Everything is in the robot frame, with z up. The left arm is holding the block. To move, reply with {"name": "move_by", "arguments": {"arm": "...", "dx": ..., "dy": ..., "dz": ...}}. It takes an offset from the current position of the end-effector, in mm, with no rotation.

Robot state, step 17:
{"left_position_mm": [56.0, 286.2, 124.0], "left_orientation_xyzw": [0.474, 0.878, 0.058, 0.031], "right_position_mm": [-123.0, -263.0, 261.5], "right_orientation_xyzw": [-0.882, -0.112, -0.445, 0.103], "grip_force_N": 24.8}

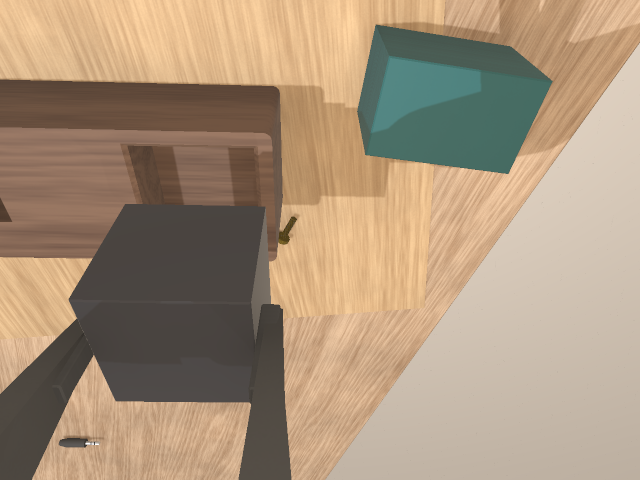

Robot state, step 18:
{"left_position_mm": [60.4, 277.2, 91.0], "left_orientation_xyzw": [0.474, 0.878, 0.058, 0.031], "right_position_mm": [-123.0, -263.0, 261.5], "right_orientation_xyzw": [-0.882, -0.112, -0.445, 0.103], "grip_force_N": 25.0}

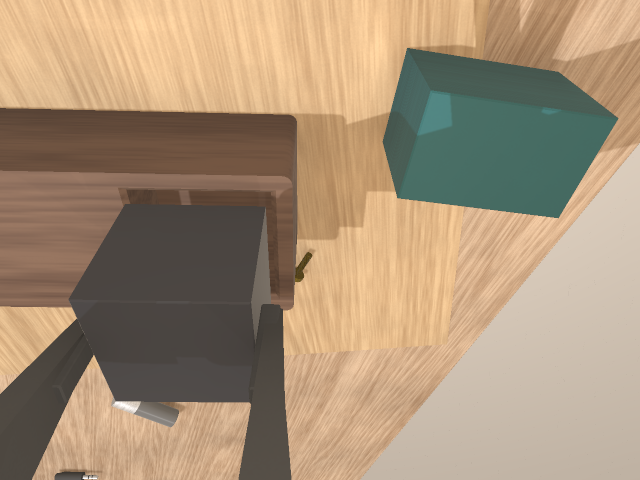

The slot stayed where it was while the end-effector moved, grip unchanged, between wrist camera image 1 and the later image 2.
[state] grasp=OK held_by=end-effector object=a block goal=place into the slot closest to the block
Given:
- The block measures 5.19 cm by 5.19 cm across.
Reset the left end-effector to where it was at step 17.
{"name": "move_by", "arguments": {"arm": "left", "dx": -4.4, "dy": 9.0, "dz": 33.0}}
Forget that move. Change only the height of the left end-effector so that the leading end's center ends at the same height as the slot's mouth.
{"name": "move_by", "arguments": {"arm": "left", "dx": 0.0, "dy": 0.0, "dz": -4.7}}
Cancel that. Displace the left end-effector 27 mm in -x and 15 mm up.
{"name": "move_by", "arguments": {"arm": "left", "dx": -27.0, "dy": 0.0, "dz": 15.0}}
